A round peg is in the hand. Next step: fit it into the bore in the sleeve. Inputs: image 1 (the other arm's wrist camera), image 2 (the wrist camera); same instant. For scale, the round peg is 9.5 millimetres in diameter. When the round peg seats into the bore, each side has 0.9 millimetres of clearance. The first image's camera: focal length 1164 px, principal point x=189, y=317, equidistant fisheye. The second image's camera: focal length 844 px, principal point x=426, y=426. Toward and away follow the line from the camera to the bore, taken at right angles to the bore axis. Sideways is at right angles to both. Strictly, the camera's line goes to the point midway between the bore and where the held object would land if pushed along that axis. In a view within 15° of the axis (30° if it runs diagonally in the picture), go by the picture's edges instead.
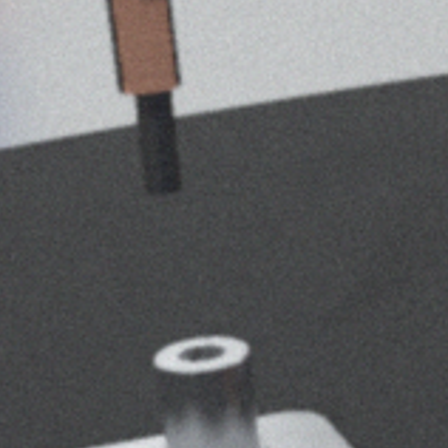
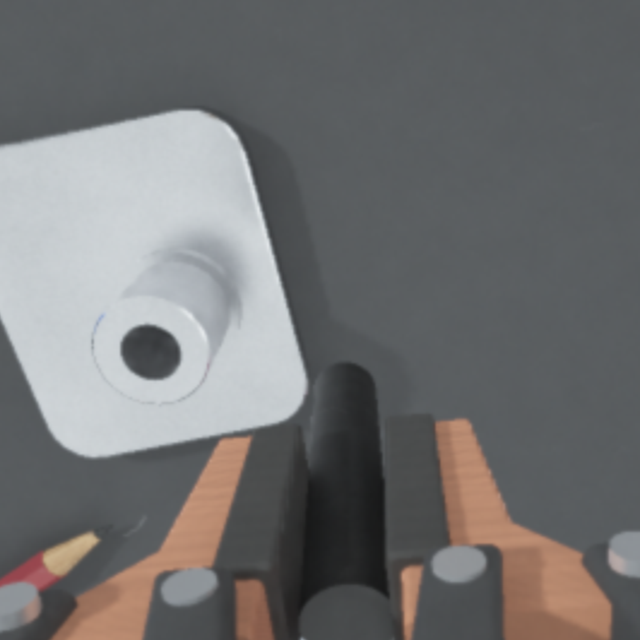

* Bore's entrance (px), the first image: x=201, y=353
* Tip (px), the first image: x=163, y=191
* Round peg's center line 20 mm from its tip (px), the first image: x=155, y=112
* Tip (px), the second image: x=345, y=390
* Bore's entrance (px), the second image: x=150, y=352
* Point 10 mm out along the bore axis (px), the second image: x=137, y=373
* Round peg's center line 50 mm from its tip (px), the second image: x=348, y=598
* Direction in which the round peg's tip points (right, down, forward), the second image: [-0.09, -0.46, 0.88]
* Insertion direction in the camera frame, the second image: [-0.05, -0.44, 0.90]
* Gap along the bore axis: 30.6 mm
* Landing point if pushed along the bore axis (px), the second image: x=351, y=324
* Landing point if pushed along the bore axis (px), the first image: x=178, y=308
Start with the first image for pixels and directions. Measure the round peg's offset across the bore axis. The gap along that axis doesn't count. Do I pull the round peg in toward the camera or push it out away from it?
Pull it in toward the camera, 37.5 mm.
